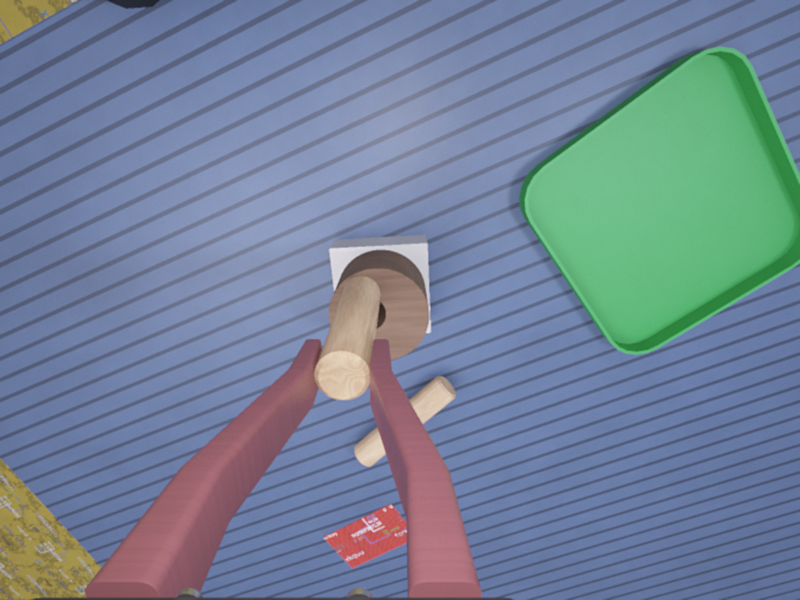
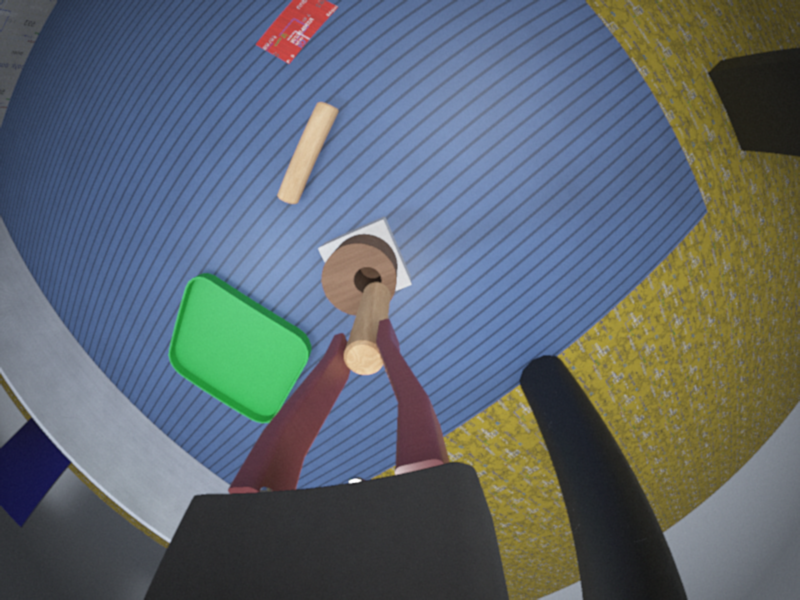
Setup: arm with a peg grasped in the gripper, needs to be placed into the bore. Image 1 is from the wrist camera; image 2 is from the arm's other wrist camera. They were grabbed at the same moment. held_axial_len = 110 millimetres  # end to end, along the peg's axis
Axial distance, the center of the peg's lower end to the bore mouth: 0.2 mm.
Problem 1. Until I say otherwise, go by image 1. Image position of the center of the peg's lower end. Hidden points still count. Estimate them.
(362, 292)
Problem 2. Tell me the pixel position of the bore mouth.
(367, 314)
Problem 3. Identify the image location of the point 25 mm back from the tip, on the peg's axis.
(358, 306)
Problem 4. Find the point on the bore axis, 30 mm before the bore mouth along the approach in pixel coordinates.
(364, 333)
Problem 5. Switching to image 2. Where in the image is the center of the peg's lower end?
(376, 294)
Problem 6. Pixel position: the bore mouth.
(367, 280)
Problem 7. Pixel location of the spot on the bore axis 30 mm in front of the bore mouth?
(363, 292)
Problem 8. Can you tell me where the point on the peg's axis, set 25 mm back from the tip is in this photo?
(374, 305)
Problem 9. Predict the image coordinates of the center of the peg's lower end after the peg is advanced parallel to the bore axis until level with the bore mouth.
(376, 294)
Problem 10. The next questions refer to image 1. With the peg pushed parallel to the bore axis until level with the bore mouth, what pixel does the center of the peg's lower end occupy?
(362, 292)
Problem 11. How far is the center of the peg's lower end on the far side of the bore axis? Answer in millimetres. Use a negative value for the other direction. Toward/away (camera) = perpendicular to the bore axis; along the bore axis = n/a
-14.2
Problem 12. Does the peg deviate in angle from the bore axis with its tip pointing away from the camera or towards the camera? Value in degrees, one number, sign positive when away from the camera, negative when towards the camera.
0.3
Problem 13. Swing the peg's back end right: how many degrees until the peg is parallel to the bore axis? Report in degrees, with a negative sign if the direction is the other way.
0.1
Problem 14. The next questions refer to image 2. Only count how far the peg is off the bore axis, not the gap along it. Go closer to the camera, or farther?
Closer.
